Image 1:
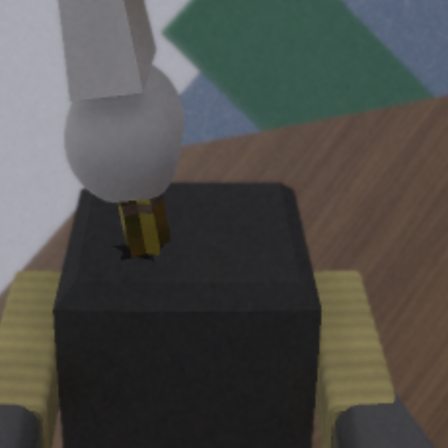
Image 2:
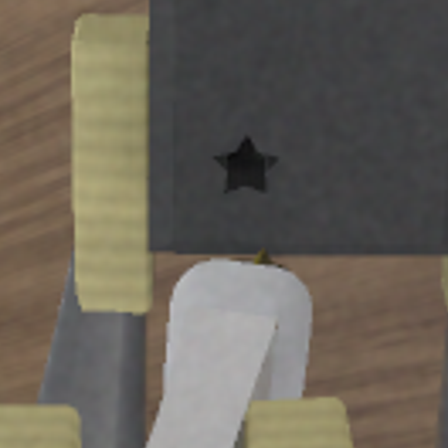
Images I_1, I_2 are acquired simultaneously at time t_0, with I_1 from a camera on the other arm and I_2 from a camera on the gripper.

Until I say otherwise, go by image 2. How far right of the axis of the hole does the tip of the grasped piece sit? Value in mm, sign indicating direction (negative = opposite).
1.3
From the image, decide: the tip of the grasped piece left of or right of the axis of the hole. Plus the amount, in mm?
Right, 1.3 mm
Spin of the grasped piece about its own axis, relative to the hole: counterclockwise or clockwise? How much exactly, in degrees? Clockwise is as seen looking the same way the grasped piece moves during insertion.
Clockwise, 4 deg
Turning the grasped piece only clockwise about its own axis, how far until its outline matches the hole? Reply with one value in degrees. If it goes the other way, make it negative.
-4
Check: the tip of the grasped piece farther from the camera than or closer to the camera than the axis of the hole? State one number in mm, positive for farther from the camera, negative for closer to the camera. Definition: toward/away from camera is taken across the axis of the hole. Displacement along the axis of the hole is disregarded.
8.5
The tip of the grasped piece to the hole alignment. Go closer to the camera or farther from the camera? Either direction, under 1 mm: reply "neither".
Closer
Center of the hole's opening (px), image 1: (137, 250)
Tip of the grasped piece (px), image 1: (148, 247)
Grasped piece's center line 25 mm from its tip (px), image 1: (108, 36)
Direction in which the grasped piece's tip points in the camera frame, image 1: [0.15, 0.97, 0.21]
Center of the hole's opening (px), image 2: (246, 167)
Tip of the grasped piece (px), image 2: (261, 271)
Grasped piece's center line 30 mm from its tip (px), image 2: (206, 441)
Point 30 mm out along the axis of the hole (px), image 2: (246, 319)
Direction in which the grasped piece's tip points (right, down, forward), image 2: [0.19, -0.21, 0.96]
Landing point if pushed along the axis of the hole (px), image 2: (261, 248)
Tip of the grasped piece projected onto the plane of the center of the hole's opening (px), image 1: (148, 284)
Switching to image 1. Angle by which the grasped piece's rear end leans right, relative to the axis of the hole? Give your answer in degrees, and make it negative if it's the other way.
-9
